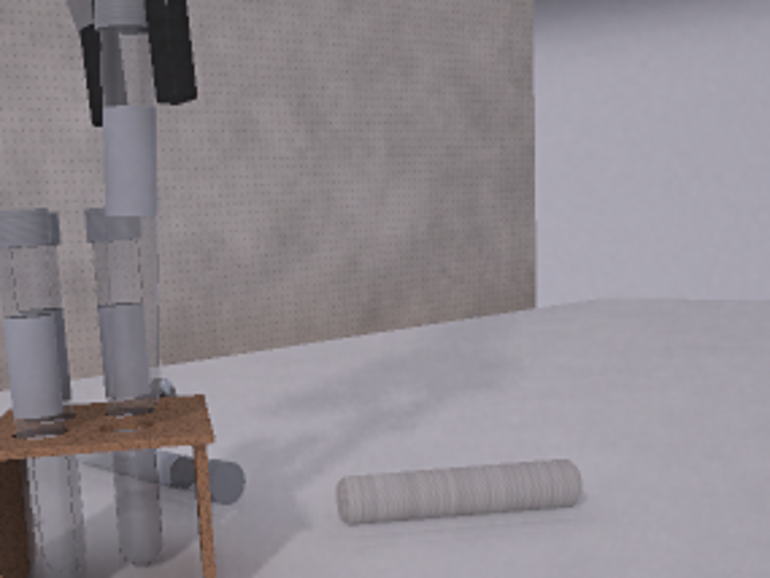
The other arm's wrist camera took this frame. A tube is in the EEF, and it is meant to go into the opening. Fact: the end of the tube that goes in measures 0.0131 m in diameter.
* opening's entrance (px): (126, 426)
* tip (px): (136, 413)
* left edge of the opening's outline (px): (98, 429)
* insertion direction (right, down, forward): [0.07, 0.98, 0.18]
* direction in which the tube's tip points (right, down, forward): [0.00, 0.97, 0.25]
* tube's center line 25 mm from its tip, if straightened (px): (128, 320)
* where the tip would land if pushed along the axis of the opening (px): (137, 425)
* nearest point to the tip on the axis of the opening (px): (125, 414)
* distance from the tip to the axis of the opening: 2.9 mm
